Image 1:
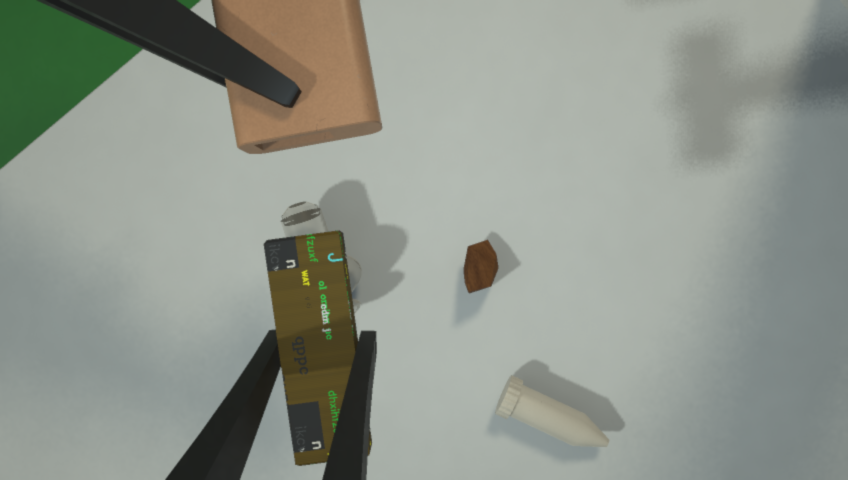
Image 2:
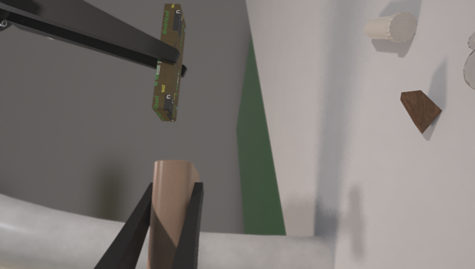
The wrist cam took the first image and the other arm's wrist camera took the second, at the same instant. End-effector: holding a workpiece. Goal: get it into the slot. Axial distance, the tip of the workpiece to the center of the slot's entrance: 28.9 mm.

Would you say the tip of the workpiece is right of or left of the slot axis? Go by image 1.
Left

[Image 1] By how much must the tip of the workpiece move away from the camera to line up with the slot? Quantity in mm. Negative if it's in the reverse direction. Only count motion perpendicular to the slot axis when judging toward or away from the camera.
8

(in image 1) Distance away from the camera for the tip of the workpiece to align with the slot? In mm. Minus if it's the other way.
8

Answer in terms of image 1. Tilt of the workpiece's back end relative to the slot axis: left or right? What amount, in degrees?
Left, 2 degrees

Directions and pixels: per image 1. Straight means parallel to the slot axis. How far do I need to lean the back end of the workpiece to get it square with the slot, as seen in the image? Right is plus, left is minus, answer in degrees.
2°

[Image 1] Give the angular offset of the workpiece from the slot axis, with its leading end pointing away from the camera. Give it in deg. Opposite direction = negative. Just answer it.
-3

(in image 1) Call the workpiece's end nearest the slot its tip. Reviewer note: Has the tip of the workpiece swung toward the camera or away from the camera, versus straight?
The tip has swung 3° toward the camera.

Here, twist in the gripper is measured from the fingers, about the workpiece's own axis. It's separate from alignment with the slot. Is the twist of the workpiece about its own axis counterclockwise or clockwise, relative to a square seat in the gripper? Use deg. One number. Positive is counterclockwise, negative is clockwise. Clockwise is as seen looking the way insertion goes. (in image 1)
-1
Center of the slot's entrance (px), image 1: [295, 141]
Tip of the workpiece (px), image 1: [303, 234]
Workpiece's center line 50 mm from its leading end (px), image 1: [327, 404]
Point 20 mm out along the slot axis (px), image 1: [306, 206]
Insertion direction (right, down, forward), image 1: [-0.18, -0.98, 0.01]
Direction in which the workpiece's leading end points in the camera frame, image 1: [-0.13, -0.99, -0.04]
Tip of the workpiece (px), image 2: [164, 116]
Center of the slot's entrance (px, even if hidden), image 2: [176, 167]
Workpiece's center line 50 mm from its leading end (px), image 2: [173, 36]
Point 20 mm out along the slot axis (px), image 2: [178, 131]
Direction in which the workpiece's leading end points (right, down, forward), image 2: [-0.05, 0.96, -0.26]
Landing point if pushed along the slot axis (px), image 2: [160, 166]
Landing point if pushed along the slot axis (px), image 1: [286, 136]
